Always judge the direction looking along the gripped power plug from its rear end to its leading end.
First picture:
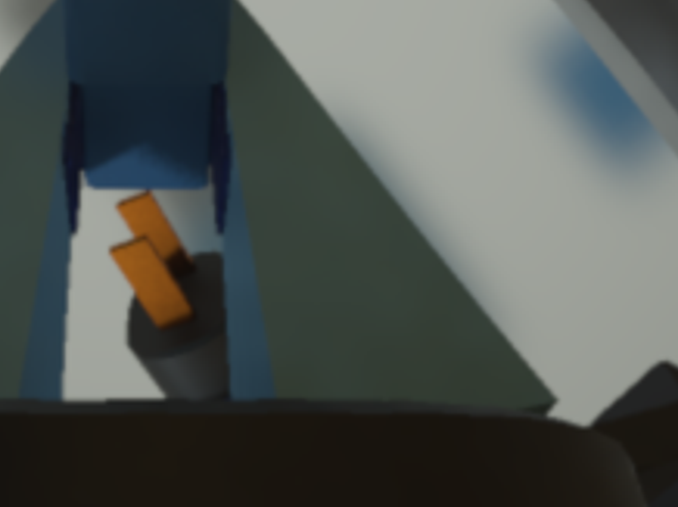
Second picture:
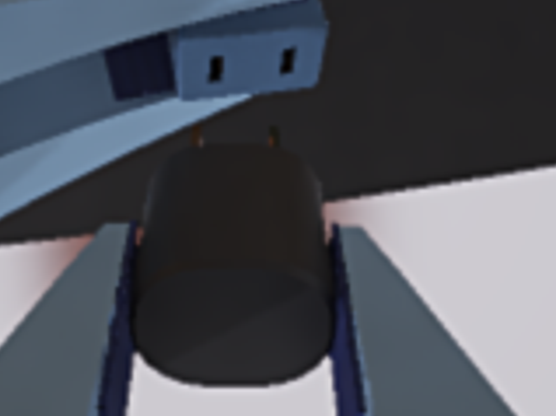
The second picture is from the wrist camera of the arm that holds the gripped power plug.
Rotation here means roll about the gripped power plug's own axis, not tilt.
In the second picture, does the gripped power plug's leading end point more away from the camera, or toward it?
away
